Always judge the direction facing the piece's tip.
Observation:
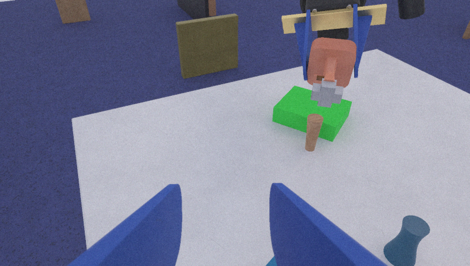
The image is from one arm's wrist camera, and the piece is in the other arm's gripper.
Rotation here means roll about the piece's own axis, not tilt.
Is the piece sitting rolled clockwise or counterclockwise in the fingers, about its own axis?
clockwise
